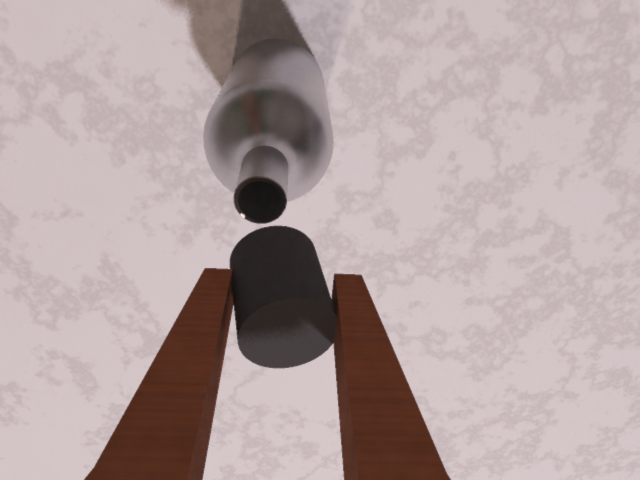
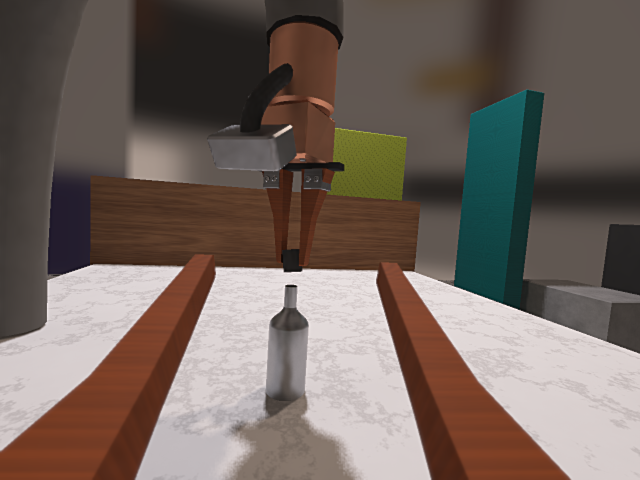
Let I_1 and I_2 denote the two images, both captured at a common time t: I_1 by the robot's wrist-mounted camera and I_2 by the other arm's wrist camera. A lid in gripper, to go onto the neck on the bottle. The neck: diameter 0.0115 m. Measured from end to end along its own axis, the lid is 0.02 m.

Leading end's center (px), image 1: [273, 259]
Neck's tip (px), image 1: [260, 201]
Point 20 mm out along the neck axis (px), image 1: [252, 250]
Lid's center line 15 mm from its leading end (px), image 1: [284, 312]
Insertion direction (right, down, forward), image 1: [-0.03, -0.51, 0.86]
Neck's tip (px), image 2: [291, 285]
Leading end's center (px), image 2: [293, 272]
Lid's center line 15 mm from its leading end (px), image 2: [292, 255]
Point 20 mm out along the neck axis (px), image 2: [292, 263]
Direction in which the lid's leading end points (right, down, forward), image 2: [0.05, 0.99, -0.11]
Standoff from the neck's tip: 11.0 mm
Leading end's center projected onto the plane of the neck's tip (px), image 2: [292, 283]
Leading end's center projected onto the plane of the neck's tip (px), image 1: [275, 233]
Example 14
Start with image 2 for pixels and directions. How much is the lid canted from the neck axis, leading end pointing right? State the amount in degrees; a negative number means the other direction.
6
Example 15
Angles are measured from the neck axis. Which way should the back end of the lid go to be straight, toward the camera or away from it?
Toward the camera, by 11°.
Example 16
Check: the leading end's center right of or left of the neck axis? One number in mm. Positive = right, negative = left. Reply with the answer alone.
0.9
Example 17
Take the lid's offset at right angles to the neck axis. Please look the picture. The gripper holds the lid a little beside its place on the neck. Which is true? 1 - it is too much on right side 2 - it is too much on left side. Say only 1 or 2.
1
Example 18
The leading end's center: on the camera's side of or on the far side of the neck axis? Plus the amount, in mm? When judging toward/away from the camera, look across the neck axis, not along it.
8.4 mm to the far side
